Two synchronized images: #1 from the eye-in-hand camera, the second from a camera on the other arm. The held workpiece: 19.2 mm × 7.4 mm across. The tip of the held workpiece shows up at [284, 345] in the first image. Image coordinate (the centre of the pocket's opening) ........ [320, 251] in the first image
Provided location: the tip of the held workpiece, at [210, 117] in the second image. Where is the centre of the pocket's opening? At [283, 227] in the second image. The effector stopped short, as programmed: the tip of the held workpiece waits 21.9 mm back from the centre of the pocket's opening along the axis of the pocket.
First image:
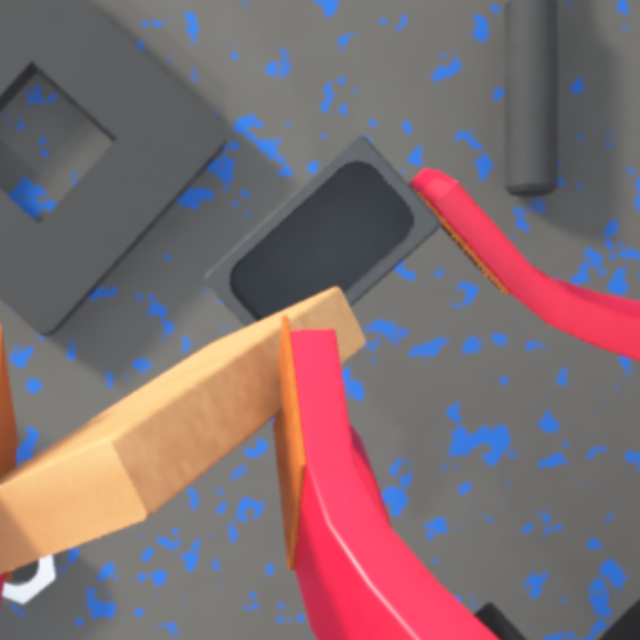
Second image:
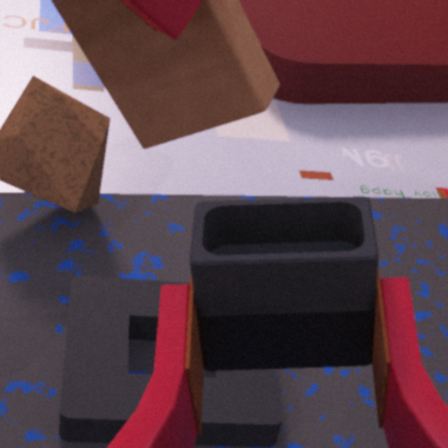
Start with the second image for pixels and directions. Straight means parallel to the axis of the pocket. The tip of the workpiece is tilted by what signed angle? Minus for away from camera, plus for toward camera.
+7°
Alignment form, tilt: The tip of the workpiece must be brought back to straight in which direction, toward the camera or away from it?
The tip must be brought back 7° away from the camera.
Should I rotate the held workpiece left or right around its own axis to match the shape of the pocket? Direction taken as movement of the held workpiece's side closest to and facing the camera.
right
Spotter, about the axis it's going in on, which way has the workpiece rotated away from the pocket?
Clockwise
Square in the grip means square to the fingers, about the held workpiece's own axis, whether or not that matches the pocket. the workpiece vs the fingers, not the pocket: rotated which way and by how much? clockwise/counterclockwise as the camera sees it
counterclockwise, 29°
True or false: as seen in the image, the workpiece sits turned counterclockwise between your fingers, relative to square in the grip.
True
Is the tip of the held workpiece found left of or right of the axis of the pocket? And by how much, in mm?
9.2 mm left
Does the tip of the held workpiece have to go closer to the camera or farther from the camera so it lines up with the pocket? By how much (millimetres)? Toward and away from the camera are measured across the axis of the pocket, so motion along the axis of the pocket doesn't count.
4.7 mm farther
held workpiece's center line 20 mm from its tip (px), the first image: [204, 401]
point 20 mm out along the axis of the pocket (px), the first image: [314, 258]
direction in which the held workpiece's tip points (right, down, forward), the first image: [0.48, -0.33, 0.81]
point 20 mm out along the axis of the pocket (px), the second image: [279, 108]
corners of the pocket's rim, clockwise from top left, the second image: [204, 206], [359, 201], [367, 250], [201, 255]
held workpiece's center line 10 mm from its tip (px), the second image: [172, 48]
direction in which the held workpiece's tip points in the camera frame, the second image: [0.42, 0.72, 0.56]
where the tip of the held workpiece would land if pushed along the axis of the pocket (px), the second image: [222, 250]
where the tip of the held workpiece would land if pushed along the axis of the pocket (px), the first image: [294, 327]
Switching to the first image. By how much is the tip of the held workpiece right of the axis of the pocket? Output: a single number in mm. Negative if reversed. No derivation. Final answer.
-3.2
